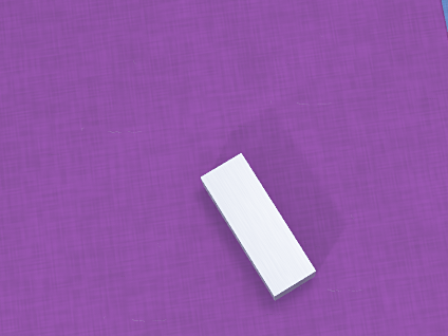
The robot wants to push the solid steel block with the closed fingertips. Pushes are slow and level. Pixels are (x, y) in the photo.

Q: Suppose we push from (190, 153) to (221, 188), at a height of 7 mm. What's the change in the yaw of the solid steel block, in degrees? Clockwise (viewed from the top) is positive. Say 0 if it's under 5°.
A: 0
